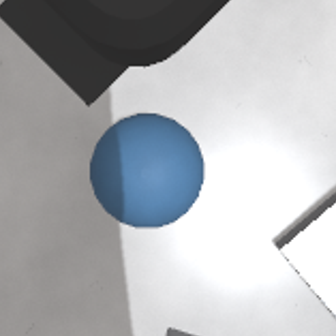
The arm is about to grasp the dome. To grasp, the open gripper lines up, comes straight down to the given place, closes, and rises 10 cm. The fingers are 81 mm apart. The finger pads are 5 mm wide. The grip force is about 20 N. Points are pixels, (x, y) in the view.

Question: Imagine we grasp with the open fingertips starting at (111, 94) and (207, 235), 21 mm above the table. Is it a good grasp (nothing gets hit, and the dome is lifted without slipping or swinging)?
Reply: No
